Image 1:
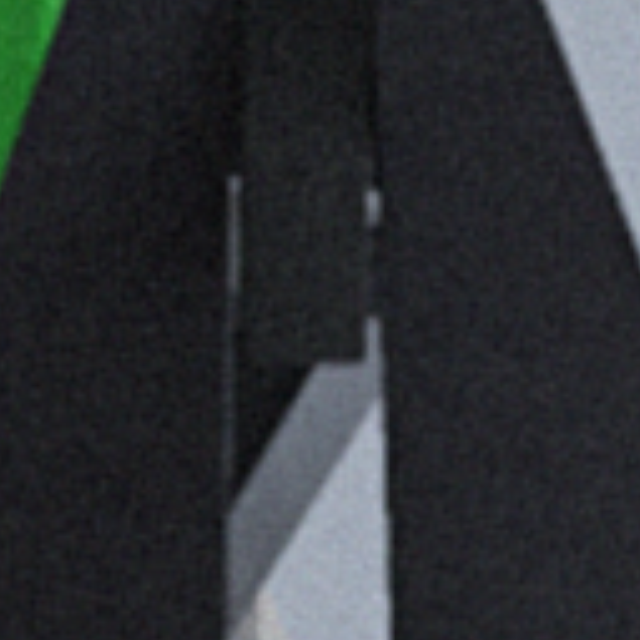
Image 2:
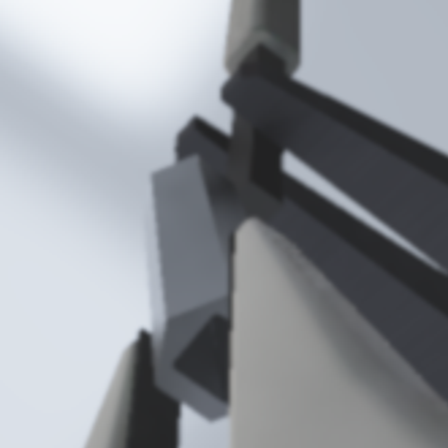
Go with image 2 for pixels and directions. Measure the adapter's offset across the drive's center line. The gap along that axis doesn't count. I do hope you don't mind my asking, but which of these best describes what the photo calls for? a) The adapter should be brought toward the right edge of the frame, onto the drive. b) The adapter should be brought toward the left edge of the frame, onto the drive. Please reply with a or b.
a

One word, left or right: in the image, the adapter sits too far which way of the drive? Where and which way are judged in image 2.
left

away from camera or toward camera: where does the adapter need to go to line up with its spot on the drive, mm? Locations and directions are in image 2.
away from camera, 5 mm

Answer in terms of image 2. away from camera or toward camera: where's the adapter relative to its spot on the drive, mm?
toward camera, 5 mm

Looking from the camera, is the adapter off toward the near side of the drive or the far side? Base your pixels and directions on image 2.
Near side

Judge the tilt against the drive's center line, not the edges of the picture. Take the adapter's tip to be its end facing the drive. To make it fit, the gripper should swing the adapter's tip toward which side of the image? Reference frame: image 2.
Right

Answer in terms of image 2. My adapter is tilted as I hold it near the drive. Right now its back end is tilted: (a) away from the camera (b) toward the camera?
b

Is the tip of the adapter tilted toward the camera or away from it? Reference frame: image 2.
away
